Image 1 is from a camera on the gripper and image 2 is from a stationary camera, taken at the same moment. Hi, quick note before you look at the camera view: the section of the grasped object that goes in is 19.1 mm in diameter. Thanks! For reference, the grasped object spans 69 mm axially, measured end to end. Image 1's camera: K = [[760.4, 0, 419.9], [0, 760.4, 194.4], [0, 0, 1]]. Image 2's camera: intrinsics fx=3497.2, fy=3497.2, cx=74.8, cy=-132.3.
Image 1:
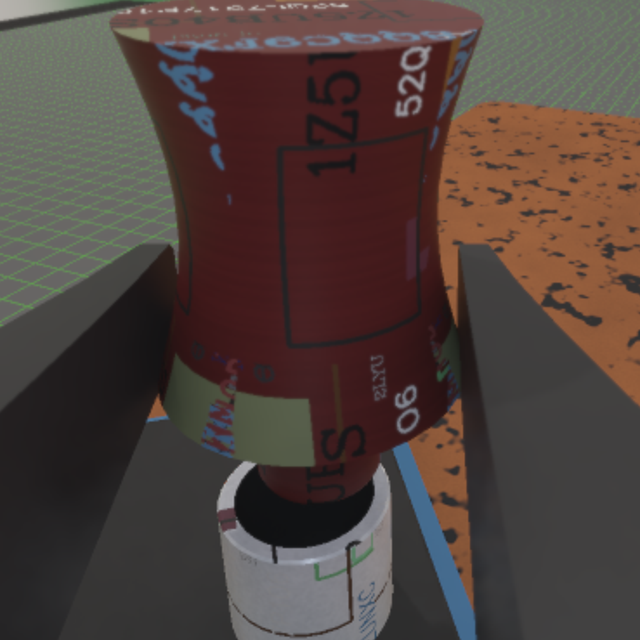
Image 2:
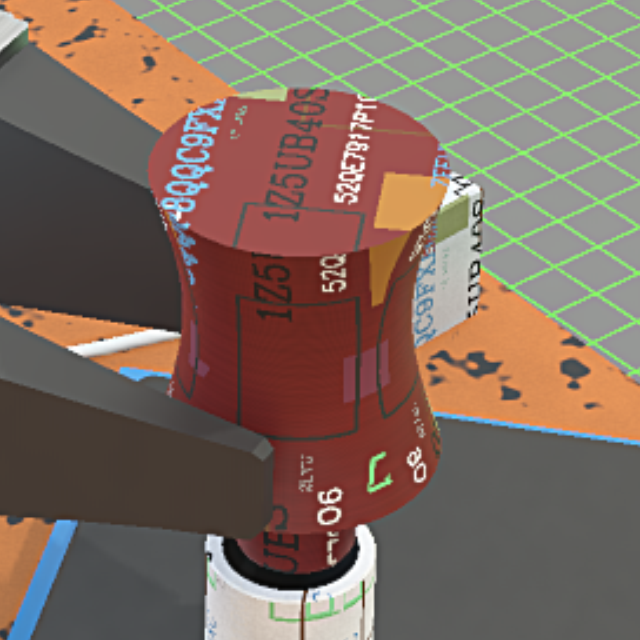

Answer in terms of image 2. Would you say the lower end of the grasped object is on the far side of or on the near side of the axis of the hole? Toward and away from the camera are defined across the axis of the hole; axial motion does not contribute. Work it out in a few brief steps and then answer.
Image 2: tip at [295, 535], hole at [290, 546]
Image 1: tip at [319, 460], hole at [305, 492]
Let g be the gap along the axis, d the offset away from image 2's camera, and s the offset to the right in image 2
s ≈ 0.7 mm
In image 2 it looks 1.7 mm out along the axis: 0.78 g + 0.63 d = 1.7
In image 1 it looks 2.6 mm across the axis (right is positive): -0.96 d - 0.26 s = 2.6
Solving: g = 4.5 mm, d = -2.9 mm
Answer: Near side
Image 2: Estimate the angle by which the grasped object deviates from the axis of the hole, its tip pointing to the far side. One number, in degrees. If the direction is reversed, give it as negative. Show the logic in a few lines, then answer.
If it were straight, the grasped object would be seen about 51° from end-on
It's seen about 50° from end-on
Its rear end leans 51 - 50 = 1° to the near side, so its tip points to the far side
Answer: 1
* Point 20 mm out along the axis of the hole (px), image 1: [297, 386]
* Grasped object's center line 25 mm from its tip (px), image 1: [314, 322]
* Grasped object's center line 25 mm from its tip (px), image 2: [296, 407]
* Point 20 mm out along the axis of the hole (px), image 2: [292, 443]
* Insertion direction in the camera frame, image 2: [0.01, 0.88, 0.47]
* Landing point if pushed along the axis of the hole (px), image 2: [294, 558]
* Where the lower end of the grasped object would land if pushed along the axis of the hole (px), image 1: [321, 483]
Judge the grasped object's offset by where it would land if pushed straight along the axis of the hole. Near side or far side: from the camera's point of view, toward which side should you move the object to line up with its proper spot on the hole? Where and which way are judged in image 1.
Near side
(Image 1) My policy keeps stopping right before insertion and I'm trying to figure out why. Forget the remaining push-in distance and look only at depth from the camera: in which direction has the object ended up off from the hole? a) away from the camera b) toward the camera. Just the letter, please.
a
